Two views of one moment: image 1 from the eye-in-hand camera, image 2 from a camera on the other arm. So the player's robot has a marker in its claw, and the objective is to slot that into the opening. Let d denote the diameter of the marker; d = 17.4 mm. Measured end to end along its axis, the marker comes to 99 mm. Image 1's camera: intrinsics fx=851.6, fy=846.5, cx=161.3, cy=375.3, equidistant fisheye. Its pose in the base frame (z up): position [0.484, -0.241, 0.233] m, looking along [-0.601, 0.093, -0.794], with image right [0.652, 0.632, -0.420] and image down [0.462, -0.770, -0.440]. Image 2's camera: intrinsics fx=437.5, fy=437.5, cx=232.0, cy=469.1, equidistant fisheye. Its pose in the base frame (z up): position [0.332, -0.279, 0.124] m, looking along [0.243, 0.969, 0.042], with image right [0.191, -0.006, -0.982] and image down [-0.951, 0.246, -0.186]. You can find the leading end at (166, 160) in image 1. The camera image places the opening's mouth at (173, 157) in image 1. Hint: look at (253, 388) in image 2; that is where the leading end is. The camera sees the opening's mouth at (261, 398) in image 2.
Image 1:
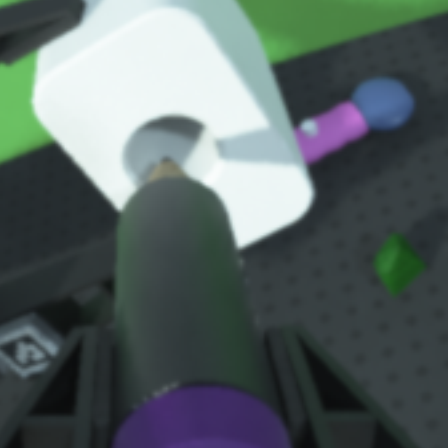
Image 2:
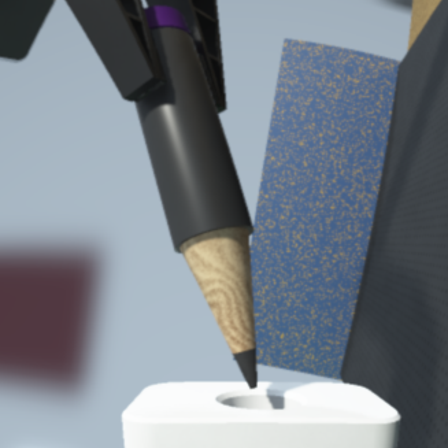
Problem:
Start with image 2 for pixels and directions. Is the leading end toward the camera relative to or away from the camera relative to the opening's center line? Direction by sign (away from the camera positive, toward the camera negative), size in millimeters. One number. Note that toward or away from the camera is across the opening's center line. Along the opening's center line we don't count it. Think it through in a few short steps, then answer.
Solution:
Image 2: leading end at (253, 388), opening at (261, 398)
Image 1: leading end at (166, 160), opening at (173, 157)
Let g be the gap along the axis, d the offset away from image 2's camera, and s the offset to the right in image 2
s ≈ -1.6 mm
In image 2 it looks 2.1 mm out along the axis: 0.97 g + 0.23 d = 2.1
In image 1 it looks -1.4 mm across the axis (right is positive): 0.93 d + 0.37 s = -1.4
Solving: g = 2.4 mm, d = -0.9 mm
Answer: -0.9
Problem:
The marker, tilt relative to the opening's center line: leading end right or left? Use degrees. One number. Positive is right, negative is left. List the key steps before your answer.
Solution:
Leading end at (253, 388)
50 mm back along its center line: (195, 172)
If it were straight, that would be at (254, 156)
The difference has a component of 61.0 px left
At about 4.78 px/mm, that's 61.0 / 4.78 = 12.8 mm
Its rear end leans asin(12.8 / 50) = 15° that way, so its leading end points right
Answer: 15
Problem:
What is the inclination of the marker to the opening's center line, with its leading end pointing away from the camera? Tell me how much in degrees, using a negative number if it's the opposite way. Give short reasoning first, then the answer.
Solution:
If it were straight, the marker would be seen about 78° from end-on
It's seen about 85° from end-on
Its rear end leans 85 - 78 = 7° away from the camera, so its leading end points toward the camera
Answer: -7
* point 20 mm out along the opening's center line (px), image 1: (182, 221)
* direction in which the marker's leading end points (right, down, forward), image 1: [-0.03, -0.55, 0.84]
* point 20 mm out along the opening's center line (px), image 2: (262, 305)
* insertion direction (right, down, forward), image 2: [0.00, 0.92, 0.38]
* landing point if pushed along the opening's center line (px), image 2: (253, 399)
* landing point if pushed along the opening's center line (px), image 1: (165, 153)
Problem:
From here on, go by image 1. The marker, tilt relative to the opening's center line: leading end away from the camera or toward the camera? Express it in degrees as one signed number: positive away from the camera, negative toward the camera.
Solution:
16
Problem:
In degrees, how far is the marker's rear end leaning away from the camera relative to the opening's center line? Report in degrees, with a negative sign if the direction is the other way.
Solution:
-16
